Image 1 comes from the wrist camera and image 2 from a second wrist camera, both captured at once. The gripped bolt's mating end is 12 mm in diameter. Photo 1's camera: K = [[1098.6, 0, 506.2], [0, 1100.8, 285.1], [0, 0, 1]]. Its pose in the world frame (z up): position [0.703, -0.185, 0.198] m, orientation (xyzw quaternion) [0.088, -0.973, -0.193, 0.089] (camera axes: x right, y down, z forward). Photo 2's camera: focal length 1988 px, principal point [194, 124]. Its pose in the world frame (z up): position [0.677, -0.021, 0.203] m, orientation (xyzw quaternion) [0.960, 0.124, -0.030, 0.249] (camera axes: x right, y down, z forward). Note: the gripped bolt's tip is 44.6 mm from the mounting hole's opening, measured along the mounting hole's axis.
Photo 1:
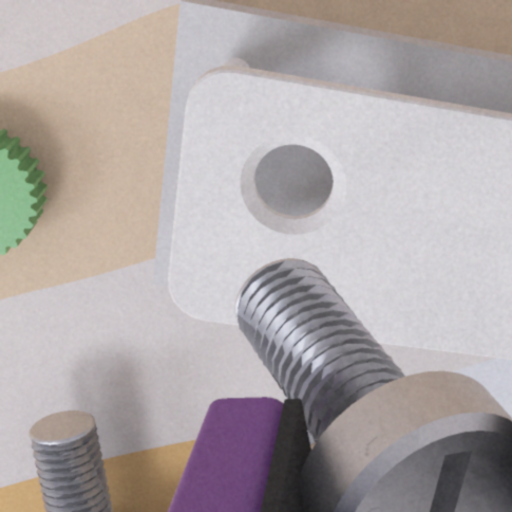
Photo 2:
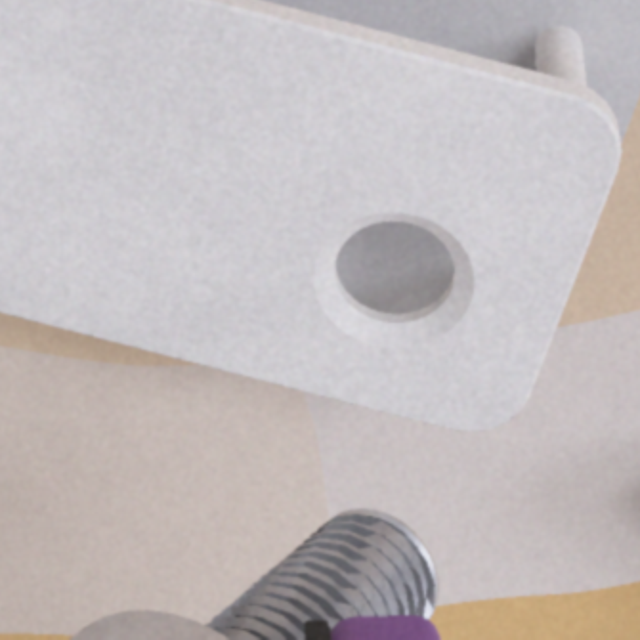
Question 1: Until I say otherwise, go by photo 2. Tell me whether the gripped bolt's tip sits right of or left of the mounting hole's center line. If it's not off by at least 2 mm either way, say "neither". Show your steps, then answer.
Tip at [376, 571], mounting hole at [393, 281]
Gap along the axis ≈ 44.6 mm
Pushed straight in, it lands at [393, 283]
Its miss has a component of 0.1 px right
Scale that way ≈ 9.76 px/mm
Offset = 0.1 / 9.76 = 0.0 mm
Answer: neither
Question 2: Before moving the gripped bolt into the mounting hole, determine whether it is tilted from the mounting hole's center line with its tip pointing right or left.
Right
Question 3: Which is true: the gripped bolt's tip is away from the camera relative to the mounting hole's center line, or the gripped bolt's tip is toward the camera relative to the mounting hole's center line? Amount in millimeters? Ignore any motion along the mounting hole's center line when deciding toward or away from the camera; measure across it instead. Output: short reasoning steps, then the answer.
Photo 2: tip at [376, 571], mounting hole at [393, 281]
Photo 1: tip at [279, 298], mounting hole at [293, 185]
Let g be the gap along the axis, d the offset away from photo 2's camera, and s the offset to the right in photo 2
s ≈ 0.0 mm
In photo 2 it looks 24.2 mm out along the axis: 0.54 g + 0.84 d = 24.2
In photo 1 it looks 13.7 mm out along the axis: 0.31 g - 0.93 d + 0.19 s = 13.7
Solving: g = 44.6 mm, d = 0.1 mm
Answer: 0.1 mm away
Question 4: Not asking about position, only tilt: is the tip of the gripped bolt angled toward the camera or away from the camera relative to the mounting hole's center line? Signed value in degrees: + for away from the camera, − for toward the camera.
13
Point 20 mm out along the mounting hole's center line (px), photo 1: [288, 229]
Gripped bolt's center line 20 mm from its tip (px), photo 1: [349, 393]
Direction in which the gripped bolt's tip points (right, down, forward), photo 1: [-0.52, -0.51, 0.69]
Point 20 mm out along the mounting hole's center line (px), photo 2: [387, 395]
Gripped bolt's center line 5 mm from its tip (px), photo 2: [350, 596]
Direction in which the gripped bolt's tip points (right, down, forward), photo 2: [0.50, -0.22, 0.84]
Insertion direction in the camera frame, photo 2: [0.12, -0.47, 0.87]
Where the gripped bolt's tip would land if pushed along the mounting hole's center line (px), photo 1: [293, 184]
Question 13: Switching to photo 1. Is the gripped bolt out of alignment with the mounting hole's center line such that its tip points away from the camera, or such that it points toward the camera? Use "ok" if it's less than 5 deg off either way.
Toward
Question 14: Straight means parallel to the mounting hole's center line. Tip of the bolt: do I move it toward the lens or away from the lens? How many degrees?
Away from the lens, 7°
